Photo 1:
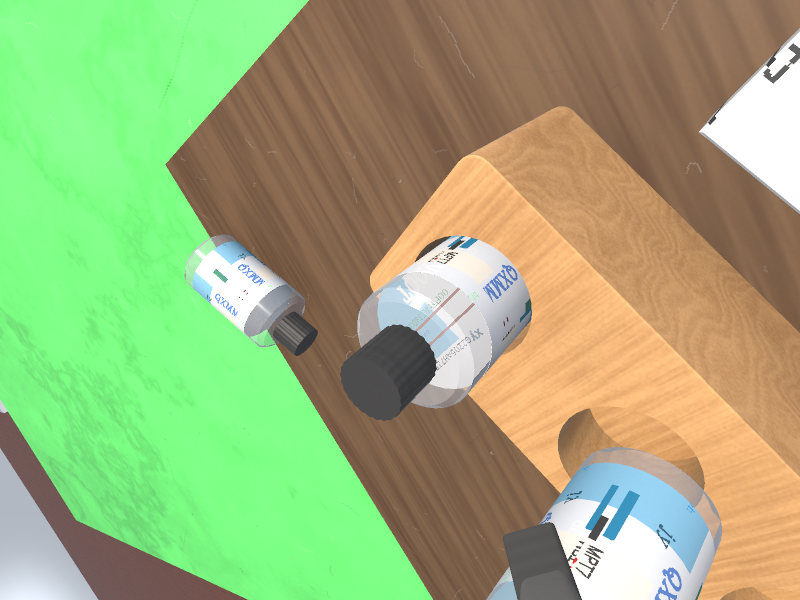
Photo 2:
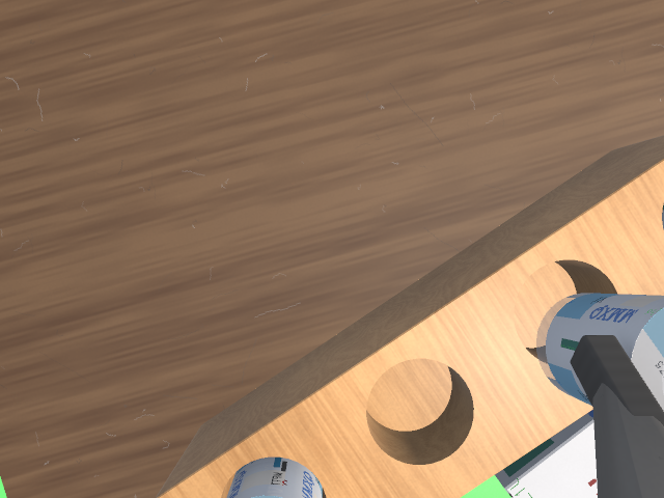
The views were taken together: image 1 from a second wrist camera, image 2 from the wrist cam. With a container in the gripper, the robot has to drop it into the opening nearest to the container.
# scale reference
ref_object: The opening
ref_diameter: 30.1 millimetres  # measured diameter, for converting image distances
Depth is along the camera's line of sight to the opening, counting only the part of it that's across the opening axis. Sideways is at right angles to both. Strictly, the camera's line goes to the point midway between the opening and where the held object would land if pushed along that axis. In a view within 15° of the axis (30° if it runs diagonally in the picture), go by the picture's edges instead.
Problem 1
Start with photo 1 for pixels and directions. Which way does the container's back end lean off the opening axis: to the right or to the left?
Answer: Left

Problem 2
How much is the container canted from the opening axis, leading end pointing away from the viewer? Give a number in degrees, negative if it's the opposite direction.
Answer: -3

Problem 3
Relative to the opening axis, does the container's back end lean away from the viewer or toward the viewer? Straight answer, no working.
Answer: Away

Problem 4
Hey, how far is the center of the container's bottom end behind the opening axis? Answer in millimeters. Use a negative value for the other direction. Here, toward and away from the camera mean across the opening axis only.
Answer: -2

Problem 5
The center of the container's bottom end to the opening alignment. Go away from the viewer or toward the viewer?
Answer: Away

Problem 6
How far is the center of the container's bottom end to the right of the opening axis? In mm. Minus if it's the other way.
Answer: 6

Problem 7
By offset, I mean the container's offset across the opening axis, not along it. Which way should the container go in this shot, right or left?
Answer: It should go left.

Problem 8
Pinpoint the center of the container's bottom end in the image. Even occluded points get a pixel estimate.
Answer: [648, 498]

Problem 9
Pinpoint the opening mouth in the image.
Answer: [626, 465]

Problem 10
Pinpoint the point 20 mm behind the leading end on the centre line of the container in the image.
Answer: [607, 572]

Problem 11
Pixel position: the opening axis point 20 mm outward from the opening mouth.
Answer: [596, 532]

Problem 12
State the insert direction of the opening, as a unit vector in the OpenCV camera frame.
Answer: [0.56, -0.44, 0.70]

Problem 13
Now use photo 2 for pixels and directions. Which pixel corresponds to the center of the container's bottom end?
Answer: [583, 344]

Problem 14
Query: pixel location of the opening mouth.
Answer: [567, 313]

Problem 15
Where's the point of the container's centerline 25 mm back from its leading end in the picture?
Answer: [655, 361]

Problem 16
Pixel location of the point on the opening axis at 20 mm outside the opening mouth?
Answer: [615, 329]

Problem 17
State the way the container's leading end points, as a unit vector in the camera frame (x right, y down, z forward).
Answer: [-0.02, 0.07, 1.00]

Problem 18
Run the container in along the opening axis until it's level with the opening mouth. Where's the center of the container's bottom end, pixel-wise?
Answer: [566, 337]

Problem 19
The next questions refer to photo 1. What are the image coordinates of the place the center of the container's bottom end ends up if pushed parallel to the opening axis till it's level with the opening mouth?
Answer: [658, 470]
